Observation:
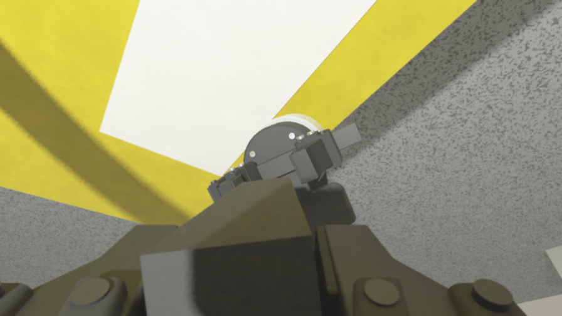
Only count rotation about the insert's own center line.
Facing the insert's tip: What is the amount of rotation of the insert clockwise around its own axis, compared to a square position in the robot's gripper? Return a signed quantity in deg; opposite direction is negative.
7
